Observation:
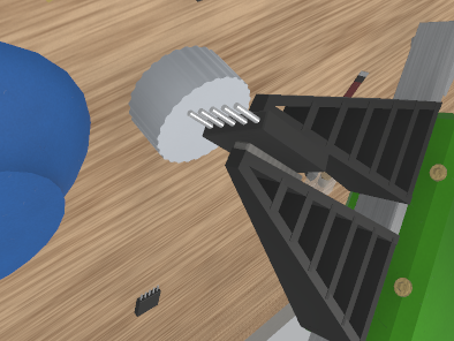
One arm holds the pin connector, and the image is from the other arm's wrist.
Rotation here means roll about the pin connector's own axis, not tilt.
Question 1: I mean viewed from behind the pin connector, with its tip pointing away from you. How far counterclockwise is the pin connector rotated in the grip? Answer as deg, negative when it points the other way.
-11.1
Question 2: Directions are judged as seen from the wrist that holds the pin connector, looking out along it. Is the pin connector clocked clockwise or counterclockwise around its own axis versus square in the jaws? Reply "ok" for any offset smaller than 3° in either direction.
clockwise
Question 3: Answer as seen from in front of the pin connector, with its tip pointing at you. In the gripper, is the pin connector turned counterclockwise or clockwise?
counterclockwise
